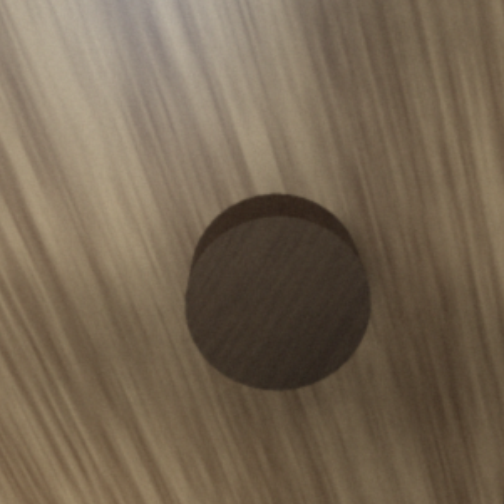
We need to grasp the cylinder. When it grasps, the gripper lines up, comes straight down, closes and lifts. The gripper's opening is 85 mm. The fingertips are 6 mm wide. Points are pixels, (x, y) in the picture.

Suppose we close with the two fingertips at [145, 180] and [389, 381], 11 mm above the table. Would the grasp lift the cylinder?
Yes.
